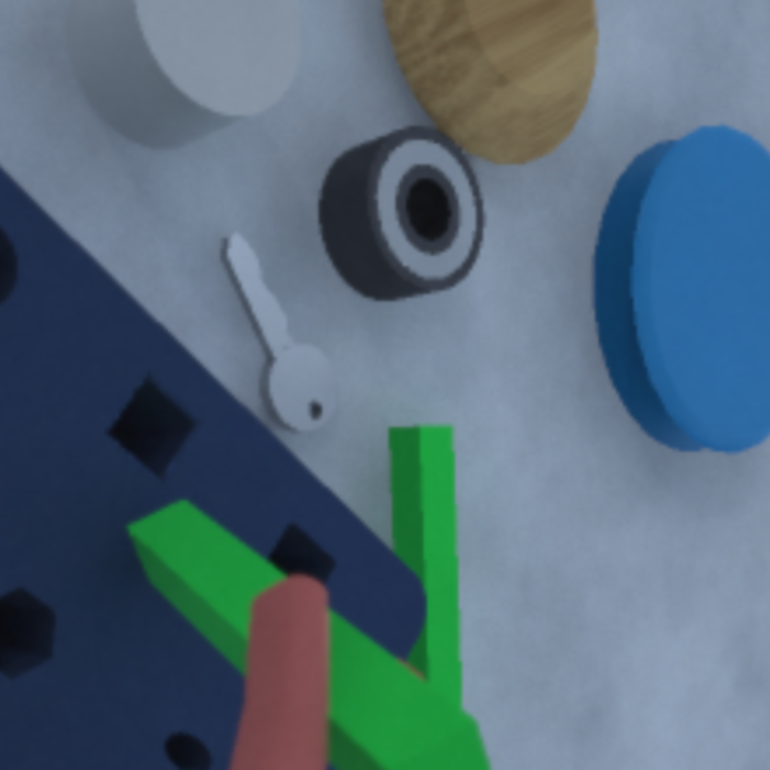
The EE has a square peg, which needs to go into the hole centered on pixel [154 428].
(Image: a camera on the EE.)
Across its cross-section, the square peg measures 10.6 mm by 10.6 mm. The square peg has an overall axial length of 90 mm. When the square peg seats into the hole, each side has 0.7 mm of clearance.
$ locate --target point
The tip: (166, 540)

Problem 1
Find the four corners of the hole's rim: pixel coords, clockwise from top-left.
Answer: (148, 376), (198, 423), (161, 479), (108, 433)
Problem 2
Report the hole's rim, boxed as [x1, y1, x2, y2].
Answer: [108, 376, 198, 479]
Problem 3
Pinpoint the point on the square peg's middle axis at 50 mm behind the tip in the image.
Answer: (287, 646)
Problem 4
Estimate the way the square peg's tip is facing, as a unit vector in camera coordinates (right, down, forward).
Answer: [-0.45, -0.31, 0.84]
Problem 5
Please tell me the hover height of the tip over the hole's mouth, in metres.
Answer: 0.002 m
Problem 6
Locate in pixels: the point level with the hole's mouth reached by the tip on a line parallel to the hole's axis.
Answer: (159, 540)
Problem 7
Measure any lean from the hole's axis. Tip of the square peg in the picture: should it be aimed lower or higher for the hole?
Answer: lower
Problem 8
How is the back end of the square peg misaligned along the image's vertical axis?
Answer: Tilted down
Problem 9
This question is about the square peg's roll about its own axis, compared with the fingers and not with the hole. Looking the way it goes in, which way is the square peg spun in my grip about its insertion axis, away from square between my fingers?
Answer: Clockwise
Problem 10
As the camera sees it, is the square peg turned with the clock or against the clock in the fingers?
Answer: with
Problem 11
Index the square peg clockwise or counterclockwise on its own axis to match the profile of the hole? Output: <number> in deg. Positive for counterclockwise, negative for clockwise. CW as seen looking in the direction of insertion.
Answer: 25
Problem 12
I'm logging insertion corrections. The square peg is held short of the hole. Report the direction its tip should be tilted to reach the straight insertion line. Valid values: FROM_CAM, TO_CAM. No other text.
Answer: TO_CAM
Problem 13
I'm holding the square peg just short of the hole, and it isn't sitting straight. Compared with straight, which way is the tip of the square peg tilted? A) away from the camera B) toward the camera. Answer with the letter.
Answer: A
